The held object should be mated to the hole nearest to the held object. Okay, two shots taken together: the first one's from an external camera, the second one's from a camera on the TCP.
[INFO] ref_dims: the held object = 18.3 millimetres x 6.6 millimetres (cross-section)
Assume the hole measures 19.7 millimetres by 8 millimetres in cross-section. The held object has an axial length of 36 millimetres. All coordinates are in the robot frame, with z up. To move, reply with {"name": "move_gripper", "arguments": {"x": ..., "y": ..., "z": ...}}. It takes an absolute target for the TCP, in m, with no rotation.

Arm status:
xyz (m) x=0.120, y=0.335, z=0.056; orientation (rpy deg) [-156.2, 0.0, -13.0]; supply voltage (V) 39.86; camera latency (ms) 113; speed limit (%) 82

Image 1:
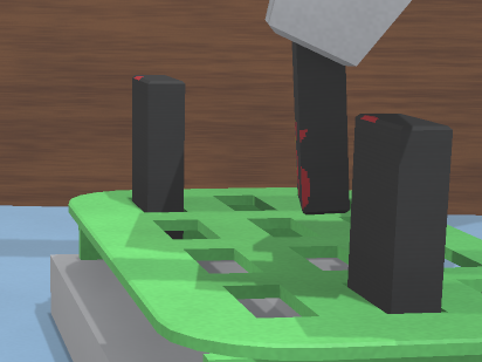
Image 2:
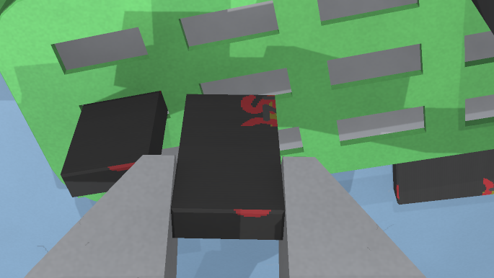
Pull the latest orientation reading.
[-156.2, 0.0, -13.0]
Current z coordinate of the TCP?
0.056 m
